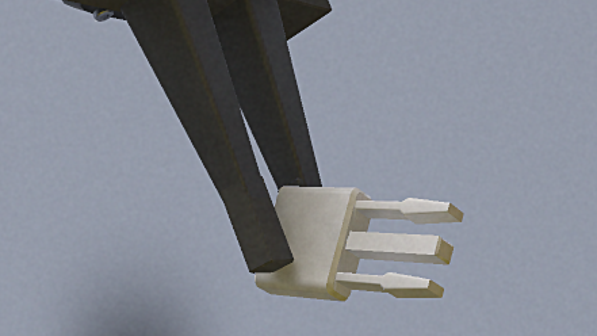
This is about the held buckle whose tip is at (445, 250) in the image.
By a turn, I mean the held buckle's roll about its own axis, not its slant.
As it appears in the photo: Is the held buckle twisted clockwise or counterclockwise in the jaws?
clockwise

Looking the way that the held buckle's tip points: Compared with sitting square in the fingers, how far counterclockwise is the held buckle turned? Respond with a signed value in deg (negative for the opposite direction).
20
